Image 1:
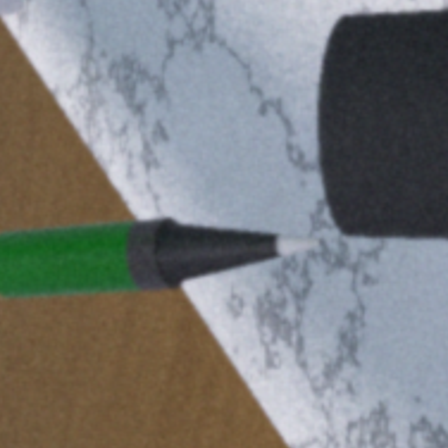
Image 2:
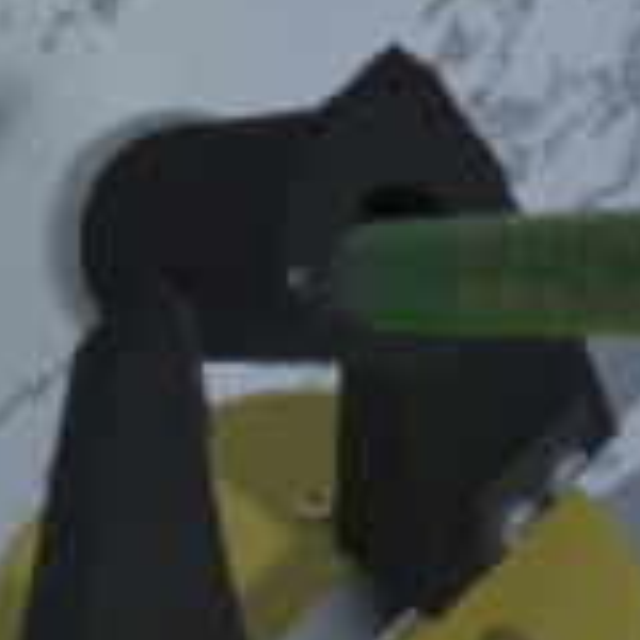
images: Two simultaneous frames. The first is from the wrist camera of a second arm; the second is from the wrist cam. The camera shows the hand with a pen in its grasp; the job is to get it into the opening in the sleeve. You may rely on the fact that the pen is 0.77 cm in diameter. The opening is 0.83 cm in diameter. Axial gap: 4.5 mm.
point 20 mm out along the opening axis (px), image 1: (153, 128)
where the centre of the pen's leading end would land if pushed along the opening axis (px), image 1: (367, 243)
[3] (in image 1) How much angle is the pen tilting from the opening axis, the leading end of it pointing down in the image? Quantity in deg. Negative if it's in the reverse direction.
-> -6
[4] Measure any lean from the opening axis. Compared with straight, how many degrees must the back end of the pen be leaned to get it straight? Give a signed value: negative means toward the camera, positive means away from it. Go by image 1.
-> -5°
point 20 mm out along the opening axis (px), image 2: (546, 225)
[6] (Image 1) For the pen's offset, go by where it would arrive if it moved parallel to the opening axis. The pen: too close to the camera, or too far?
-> Too far
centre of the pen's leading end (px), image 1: (320, 242)
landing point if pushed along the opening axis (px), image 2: (264, 277)
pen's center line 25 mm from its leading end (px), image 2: (428, 275)
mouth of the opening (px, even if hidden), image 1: (350, 125)
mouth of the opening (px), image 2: (402, 232)
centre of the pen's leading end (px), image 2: (293, 277)
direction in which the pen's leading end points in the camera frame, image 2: [-0.24, 0.01, 0.97]
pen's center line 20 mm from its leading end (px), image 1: (142, 255)
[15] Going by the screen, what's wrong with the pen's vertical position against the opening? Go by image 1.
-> It's low
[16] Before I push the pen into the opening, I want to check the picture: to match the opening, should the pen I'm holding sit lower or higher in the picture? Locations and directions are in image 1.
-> higher
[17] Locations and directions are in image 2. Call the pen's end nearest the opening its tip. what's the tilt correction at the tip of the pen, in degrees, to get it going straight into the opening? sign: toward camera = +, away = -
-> +8°
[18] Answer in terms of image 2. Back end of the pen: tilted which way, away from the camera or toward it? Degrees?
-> Toward the camera, 8°
